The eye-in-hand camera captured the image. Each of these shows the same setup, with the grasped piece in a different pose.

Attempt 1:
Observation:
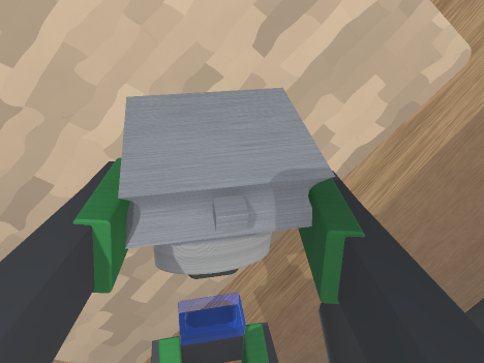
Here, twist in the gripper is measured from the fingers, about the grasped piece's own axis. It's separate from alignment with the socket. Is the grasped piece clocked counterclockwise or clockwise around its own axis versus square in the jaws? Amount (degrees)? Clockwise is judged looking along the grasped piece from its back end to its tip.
11 degrees counterclockwise

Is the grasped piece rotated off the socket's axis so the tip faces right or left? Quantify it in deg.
1 degree left

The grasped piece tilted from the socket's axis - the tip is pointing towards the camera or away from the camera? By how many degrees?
0 degrees

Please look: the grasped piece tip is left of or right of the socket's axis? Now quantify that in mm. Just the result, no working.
0.4 mm right
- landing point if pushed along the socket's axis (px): (212, 313)

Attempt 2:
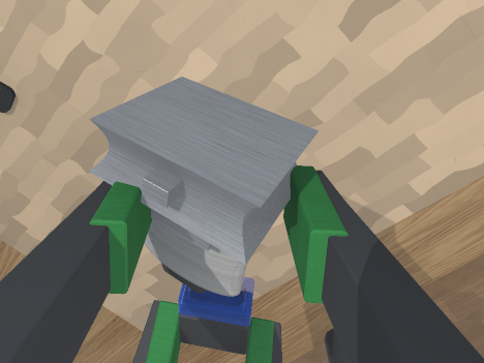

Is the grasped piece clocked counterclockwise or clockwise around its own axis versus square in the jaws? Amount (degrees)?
29 degrees clockwise

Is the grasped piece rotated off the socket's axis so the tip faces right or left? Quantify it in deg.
7 degrees left

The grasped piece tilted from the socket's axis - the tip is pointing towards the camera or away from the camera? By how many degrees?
6 degrees towards

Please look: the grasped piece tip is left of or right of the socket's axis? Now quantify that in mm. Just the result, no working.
11.1 mm left
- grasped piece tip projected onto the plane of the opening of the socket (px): (186, 285)

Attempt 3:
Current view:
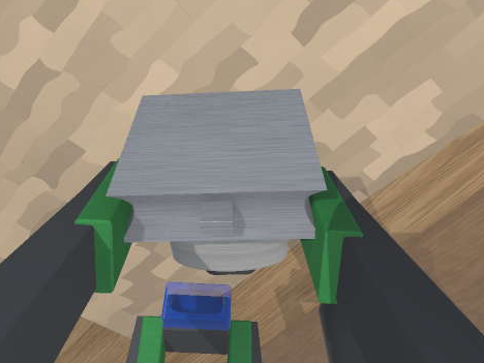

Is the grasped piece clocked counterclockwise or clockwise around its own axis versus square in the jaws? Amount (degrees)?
0 degrees

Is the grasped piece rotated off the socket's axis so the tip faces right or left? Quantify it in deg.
6 degrees right

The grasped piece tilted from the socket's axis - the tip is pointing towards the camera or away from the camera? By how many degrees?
0 degrees

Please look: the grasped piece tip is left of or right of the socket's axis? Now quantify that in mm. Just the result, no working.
12.1 mm right
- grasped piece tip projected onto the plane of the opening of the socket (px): (228, 294)

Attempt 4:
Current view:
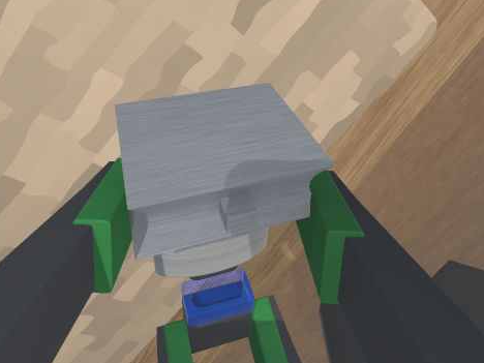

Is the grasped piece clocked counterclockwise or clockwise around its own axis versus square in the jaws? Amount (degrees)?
19 degrees counterclockwise

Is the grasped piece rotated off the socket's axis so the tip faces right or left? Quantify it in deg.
0 degrees

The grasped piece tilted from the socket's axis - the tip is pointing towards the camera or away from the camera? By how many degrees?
0 degrees

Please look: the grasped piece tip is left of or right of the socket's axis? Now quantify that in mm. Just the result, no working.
2.2 mm left
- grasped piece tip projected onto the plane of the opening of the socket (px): (211, 291)

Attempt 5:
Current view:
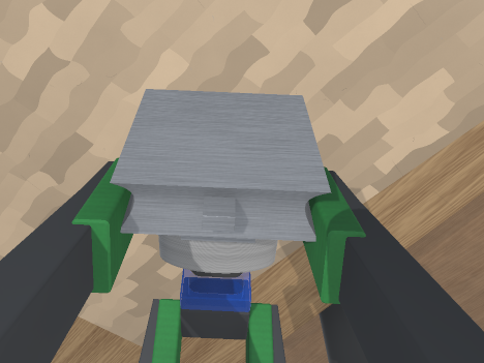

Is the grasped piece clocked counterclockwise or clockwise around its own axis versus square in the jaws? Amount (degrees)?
0 degrees

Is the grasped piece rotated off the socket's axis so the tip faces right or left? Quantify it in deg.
0 degrees

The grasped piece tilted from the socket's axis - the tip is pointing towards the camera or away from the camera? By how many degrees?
0 degrees

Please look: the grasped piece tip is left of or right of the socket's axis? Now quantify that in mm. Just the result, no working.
0.0 mm
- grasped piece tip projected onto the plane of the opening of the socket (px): (216, 280)
